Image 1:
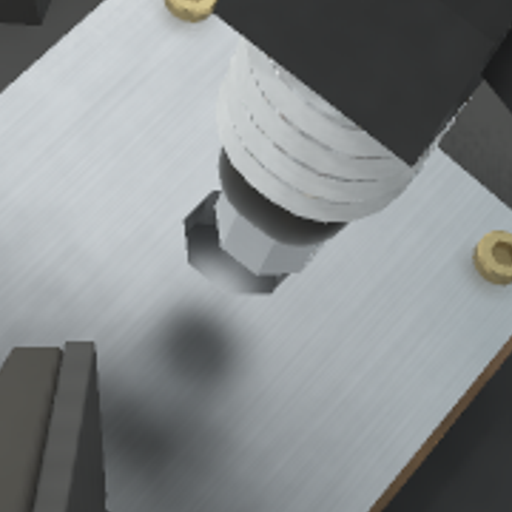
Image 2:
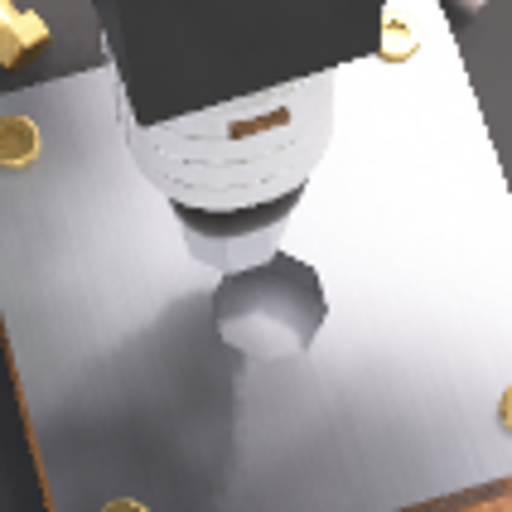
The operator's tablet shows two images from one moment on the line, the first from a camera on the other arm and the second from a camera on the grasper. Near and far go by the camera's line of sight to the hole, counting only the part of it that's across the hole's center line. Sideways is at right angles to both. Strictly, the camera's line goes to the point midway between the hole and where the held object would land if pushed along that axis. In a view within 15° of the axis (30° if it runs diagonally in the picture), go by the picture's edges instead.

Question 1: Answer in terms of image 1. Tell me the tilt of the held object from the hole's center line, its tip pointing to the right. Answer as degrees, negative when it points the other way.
1

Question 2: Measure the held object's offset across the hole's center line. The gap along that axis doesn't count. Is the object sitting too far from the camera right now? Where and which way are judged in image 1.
No

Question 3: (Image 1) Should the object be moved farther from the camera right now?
Yes

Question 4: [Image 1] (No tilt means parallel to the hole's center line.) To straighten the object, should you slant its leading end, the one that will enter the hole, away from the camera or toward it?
toward
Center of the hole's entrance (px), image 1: (241, 242)
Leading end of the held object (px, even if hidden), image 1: (269, 225)
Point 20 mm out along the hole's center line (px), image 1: (301, 138)
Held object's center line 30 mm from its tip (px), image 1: (356, 63)
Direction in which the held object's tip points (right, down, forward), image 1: [-0.22, 0.34, 0.91]
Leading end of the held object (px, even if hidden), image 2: (232, 224)
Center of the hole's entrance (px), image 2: (269, 304)
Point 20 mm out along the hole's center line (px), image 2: (273, 236)
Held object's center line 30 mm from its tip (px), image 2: (220, 48)
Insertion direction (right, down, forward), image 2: [-0.01, 0.25, 0.97]
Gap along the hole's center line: 13 mm
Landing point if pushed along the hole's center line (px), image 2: (233, 269)
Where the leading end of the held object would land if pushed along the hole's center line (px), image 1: (232, 288)

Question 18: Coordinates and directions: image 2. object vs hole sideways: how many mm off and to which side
3 mm, left

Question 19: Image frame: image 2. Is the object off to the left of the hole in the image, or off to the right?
It's off to the left.
